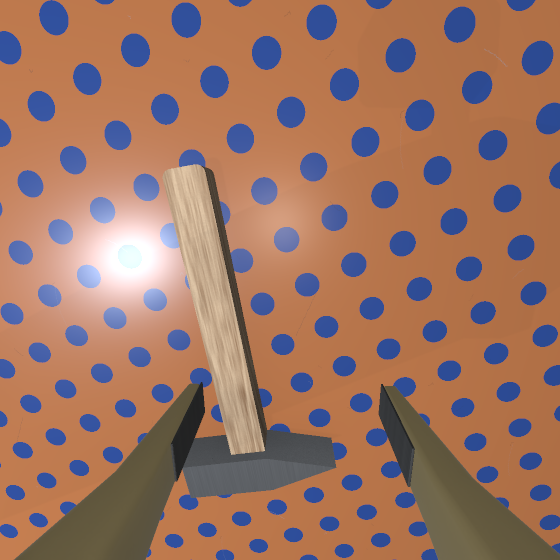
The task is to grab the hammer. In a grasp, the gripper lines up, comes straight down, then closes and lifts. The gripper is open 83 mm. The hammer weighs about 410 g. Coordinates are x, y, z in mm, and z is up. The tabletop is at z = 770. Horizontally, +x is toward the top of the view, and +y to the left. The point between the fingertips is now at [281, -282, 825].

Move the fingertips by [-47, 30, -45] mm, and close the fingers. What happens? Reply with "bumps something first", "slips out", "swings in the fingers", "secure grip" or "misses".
secure grip
